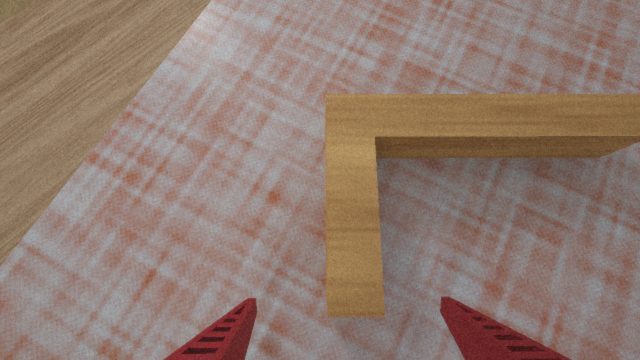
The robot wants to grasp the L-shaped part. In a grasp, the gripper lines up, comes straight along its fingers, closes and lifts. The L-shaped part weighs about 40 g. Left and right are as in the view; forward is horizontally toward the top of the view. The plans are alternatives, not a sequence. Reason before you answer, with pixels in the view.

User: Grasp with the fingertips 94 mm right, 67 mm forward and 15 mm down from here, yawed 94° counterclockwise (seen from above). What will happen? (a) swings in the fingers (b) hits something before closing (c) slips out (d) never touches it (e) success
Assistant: Open fingertips: [526, 85] and [567, 213]
Their height above the table: -8 mm
Way in: a finger hits the table at [602, 213].
Answer: b

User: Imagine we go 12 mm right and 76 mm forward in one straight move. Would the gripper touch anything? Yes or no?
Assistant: Path of the gripper's tip: [348, 305] to [371, 110]
Height above the table: 7 mm to 7 mm
After 56 mm, a finger hits the L-shaped part at [452, 149].
Answer: Yes
